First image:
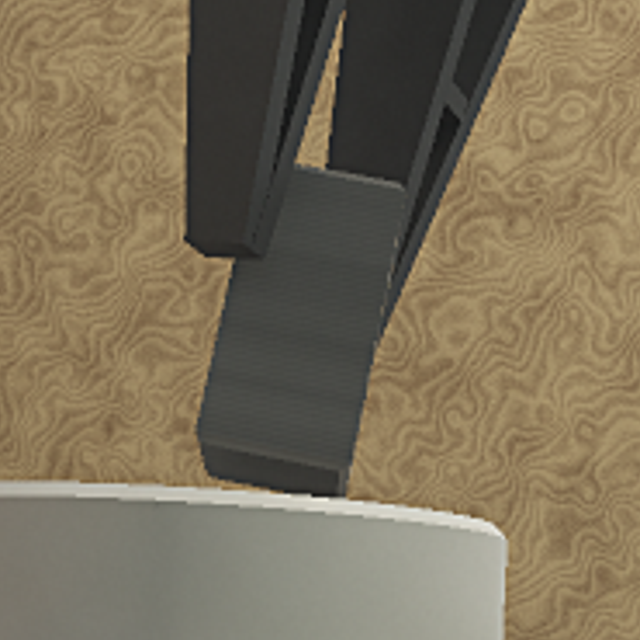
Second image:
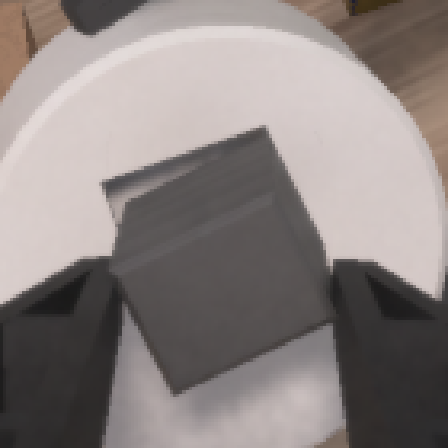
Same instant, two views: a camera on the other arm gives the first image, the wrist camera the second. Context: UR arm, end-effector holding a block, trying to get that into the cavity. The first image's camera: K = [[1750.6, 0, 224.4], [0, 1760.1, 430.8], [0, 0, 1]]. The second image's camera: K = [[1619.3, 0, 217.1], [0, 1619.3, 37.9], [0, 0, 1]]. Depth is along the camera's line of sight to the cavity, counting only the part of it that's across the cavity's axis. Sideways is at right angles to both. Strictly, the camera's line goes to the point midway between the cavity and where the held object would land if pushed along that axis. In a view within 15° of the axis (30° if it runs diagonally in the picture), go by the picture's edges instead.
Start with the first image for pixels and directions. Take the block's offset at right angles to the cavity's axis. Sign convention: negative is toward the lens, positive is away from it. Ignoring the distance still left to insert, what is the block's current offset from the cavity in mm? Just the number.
-1.6
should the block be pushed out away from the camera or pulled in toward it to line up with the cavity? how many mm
pushed out away from the camera, 1.6 mm
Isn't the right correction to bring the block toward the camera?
No
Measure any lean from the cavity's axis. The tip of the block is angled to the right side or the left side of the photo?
It is angled to the left side.
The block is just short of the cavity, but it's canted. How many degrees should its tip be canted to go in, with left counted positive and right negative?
-8°
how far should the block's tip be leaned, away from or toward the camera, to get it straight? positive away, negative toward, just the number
+6°
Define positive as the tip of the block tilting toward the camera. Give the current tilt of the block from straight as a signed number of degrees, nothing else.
6
